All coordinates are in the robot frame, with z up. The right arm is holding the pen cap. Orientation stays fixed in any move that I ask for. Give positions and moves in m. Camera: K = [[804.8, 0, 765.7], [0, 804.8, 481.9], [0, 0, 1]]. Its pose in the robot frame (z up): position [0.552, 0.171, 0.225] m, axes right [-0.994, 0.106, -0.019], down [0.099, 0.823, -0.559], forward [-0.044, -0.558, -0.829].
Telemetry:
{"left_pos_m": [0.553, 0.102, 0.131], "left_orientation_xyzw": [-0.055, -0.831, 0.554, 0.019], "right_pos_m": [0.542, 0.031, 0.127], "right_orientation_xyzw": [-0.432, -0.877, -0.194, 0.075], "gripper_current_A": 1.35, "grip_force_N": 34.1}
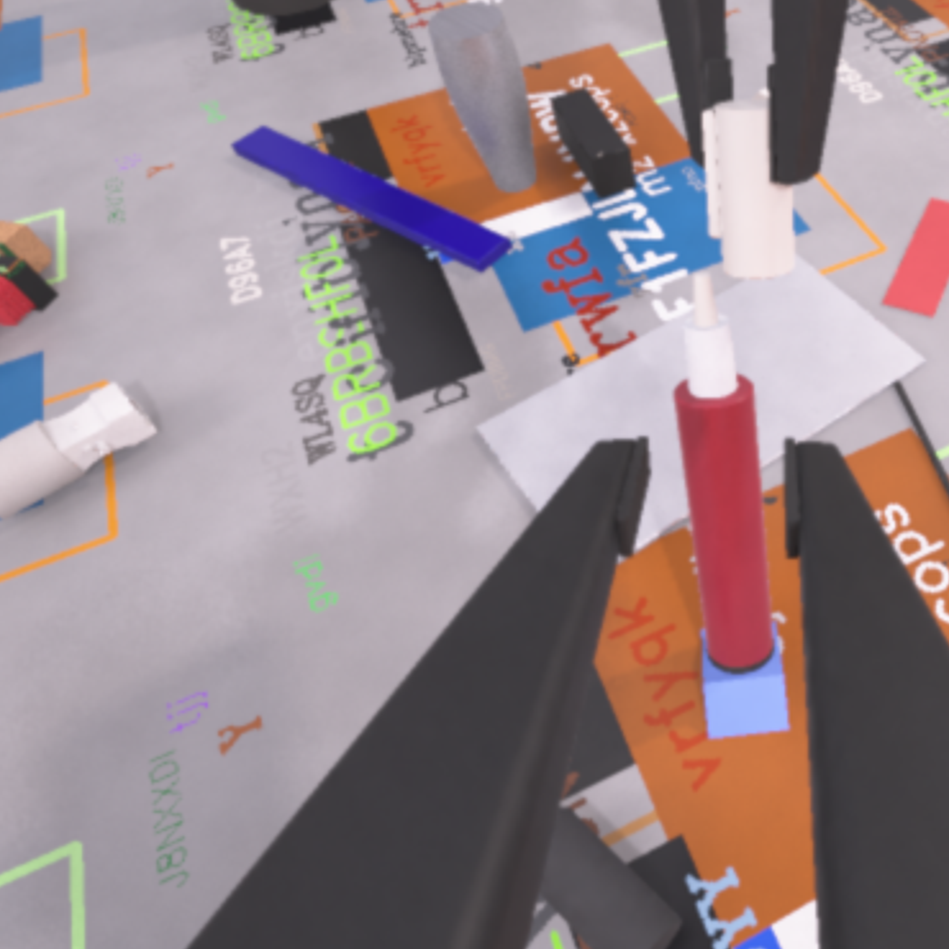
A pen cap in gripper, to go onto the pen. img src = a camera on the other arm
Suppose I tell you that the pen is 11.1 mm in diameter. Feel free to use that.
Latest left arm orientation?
[-0.055, -0.831, 0.554, 0.019]

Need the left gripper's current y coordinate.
0.102 m
